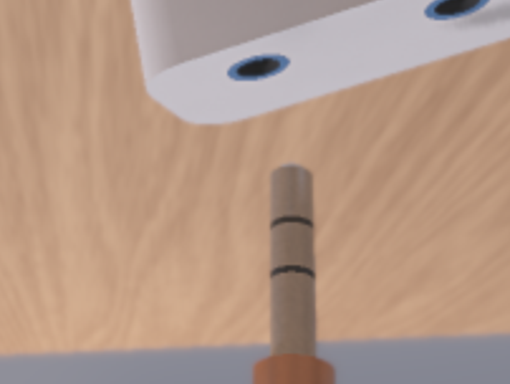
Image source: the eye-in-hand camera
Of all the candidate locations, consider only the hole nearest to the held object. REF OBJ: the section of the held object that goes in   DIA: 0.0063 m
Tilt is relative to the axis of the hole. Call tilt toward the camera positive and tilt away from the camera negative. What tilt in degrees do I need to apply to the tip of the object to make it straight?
+13°

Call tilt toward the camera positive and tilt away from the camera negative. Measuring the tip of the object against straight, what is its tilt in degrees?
-13°

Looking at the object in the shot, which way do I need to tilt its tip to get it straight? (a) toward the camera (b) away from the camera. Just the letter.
a

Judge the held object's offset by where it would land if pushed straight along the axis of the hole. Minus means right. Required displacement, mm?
1.5 mm

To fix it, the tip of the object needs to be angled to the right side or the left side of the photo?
It needs to be angled to the left side.
